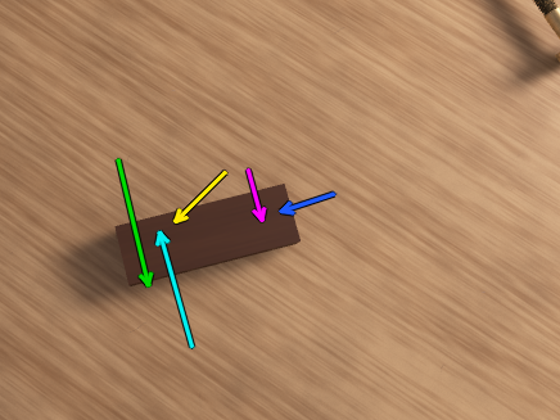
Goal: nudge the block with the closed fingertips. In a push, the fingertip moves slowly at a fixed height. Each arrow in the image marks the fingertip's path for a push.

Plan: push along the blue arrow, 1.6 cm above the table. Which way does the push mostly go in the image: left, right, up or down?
left

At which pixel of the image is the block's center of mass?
[207, 235]

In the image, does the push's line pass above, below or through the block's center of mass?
Through it

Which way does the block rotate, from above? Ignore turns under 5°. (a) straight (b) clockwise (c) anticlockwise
a
